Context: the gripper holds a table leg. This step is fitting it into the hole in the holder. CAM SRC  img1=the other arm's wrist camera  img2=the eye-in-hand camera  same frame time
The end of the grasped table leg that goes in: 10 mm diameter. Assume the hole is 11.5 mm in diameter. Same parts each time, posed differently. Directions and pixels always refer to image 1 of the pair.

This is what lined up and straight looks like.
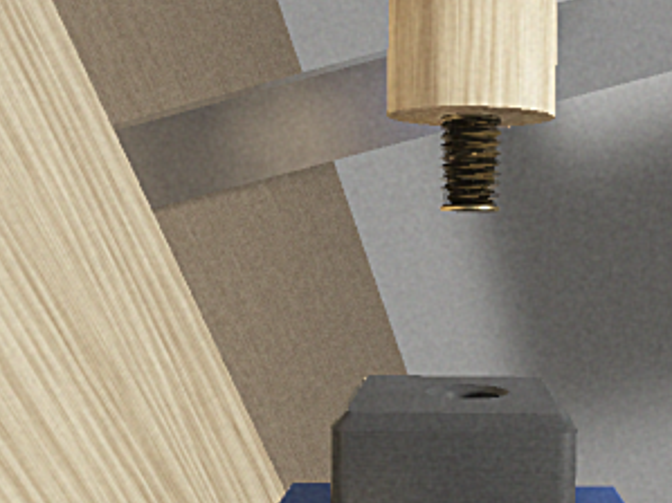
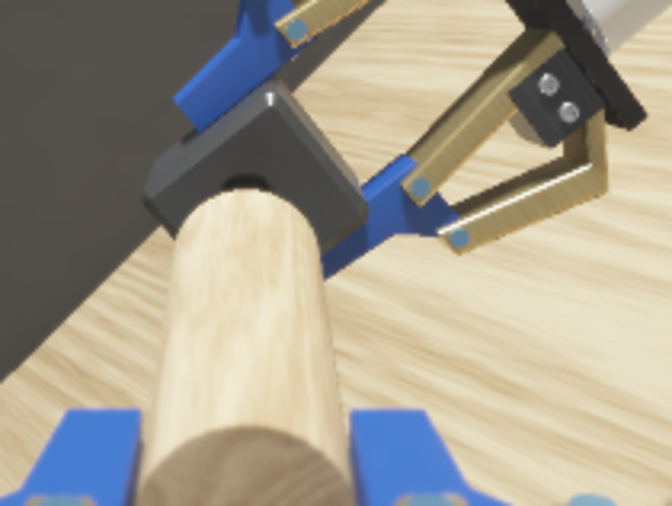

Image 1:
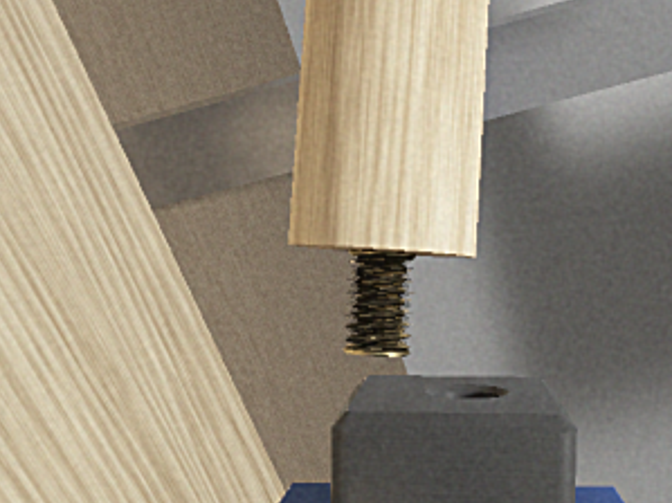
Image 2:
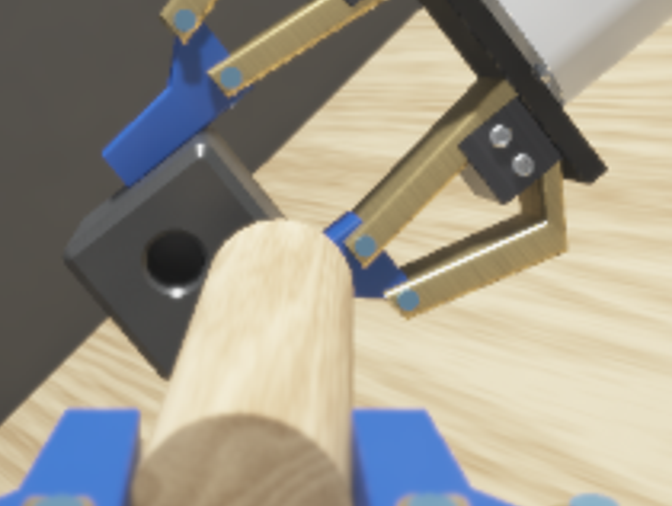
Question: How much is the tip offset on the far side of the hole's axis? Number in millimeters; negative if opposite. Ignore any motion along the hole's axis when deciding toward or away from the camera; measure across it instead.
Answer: -16.0
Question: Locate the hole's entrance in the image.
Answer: (467, 391)
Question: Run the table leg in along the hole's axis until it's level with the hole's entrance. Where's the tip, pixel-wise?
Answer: (376, 410)
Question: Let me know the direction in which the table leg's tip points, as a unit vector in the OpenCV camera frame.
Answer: [-0.06, 1.00, 0.04]

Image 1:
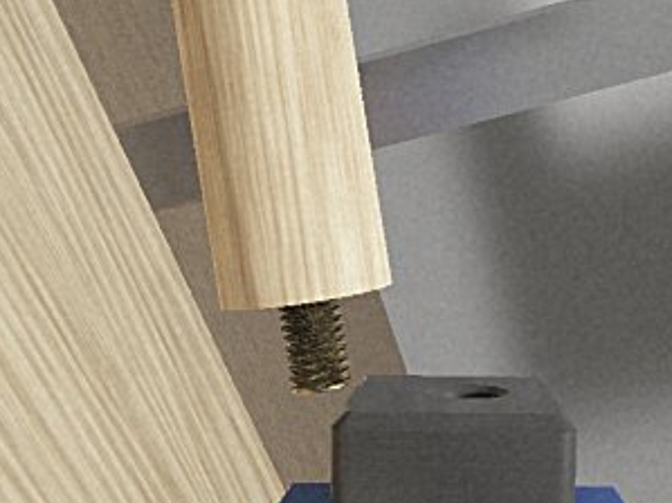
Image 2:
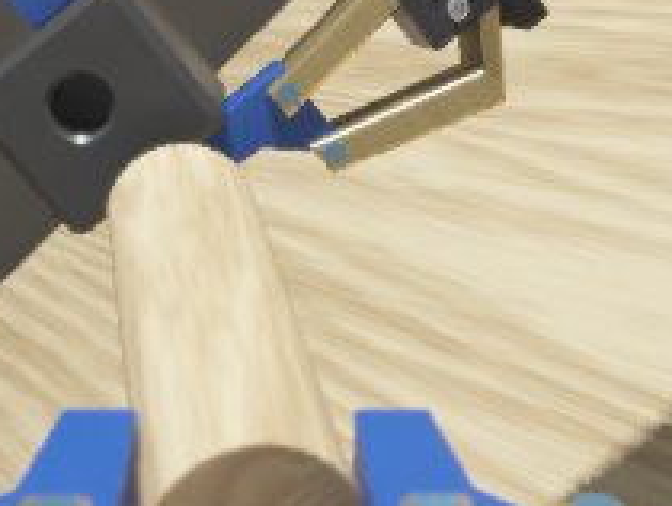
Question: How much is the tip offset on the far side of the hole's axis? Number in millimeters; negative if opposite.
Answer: -2.7
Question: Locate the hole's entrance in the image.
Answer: (467, 391)
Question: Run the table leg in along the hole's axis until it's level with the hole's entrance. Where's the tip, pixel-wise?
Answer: (322, 394)
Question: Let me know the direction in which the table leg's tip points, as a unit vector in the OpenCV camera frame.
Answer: [0.14, 0.98, 0.14]
